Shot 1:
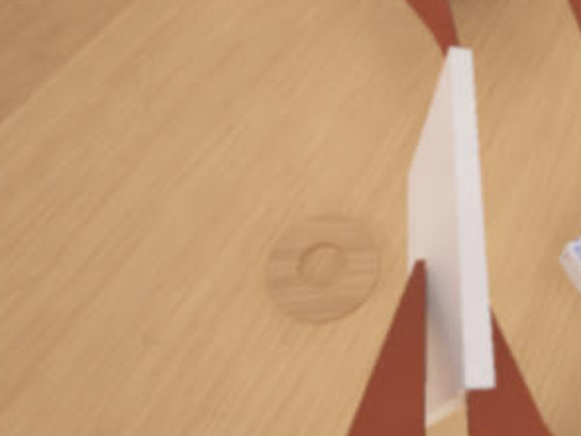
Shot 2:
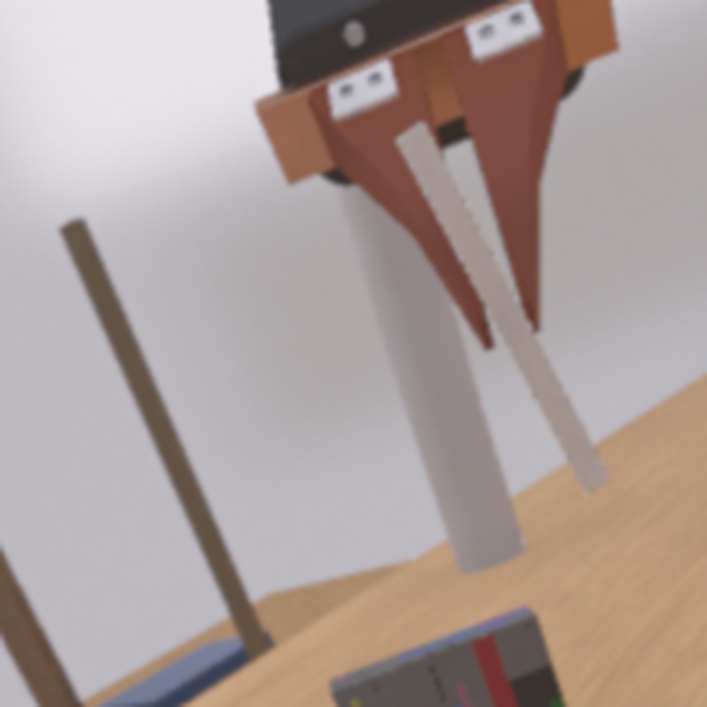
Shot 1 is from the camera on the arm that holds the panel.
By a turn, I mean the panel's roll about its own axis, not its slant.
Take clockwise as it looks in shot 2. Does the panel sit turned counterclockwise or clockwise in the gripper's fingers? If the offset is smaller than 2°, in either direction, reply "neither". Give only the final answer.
Counterclockwise

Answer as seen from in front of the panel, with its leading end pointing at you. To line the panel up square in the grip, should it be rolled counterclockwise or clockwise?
Clockwise

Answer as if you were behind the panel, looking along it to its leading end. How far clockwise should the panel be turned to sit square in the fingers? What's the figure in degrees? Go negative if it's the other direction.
-12
